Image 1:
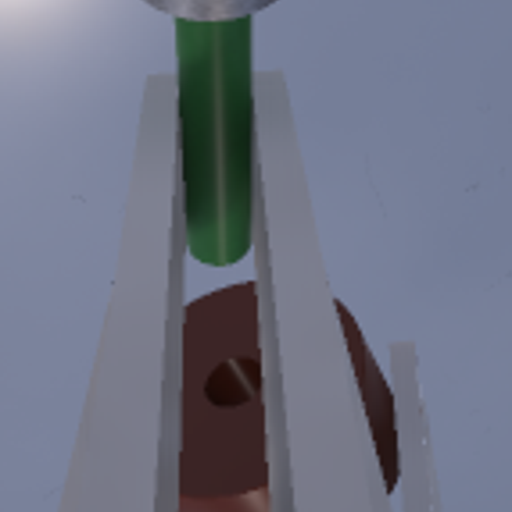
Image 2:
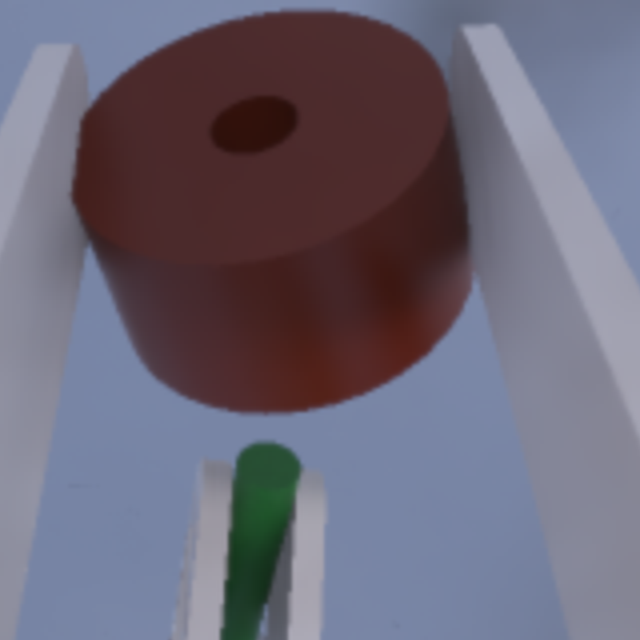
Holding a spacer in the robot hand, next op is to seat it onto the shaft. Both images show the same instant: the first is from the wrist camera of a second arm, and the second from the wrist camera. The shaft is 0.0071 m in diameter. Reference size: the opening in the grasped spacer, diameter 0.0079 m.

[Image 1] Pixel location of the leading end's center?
(234, 382)
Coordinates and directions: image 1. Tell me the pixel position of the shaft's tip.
(219, 240)
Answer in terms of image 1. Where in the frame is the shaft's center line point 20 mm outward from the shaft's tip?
(221, 342)
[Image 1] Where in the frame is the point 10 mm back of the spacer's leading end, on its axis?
(261, 424)
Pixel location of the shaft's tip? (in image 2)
(269, 465)
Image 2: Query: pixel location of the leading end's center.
(297, 277)
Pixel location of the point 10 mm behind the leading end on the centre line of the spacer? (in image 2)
(276, 201)
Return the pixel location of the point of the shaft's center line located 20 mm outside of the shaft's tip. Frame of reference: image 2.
(299, 330)
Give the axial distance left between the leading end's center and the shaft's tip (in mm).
27.7
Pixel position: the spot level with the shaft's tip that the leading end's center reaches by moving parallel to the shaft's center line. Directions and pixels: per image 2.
(255, 470)
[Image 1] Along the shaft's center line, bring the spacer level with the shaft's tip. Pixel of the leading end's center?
(233, 247)
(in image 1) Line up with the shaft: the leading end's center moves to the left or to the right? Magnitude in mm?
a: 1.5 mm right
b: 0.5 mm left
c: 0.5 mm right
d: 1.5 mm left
d
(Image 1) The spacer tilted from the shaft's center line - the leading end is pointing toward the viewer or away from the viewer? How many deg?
5.5° away
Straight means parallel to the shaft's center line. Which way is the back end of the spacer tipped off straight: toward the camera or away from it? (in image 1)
The back end is tipped toward the camera.
